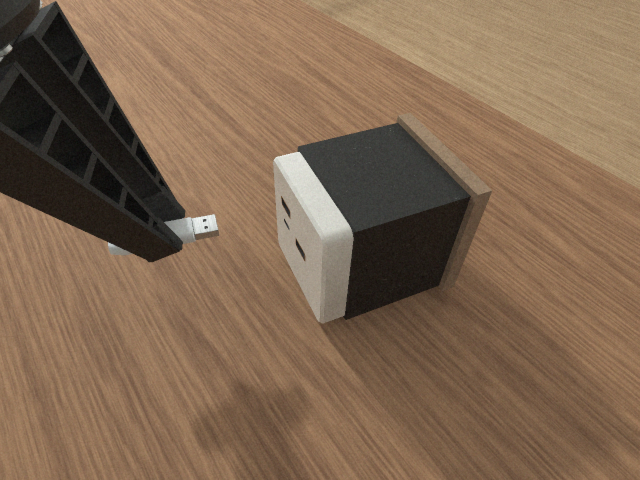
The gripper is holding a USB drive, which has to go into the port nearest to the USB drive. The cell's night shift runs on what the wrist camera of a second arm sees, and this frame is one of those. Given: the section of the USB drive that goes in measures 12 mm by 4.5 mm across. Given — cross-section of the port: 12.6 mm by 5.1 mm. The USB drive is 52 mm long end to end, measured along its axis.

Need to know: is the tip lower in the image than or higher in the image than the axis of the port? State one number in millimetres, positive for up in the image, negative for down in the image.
0.8
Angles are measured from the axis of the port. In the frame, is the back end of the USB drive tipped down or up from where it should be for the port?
up
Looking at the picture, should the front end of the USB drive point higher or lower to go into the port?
higher
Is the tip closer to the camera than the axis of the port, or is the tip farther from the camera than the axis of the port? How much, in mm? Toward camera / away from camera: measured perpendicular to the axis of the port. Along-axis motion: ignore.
Unclear from this view: somewhere between 10.0 mm closer and 0.0 mm. A closer look or another angle would help.
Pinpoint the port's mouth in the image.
(285, 207)
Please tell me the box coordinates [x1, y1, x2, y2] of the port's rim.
[281, 196, 290, 218]
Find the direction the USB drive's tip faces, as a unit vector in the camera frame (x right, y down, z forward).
[0.95, -0.20, 0.23]
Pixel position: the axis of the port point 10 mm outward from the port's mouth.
(268, 212)
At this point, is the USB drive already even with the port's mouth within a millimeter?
no
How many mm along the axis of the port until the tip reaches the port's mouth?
38.7 mm
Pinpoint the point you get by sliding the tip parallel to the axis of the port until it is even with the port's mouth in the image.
(287, 205)
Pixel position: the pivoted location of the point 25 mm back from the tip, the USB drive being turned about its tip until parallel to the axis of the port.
(168, 238)
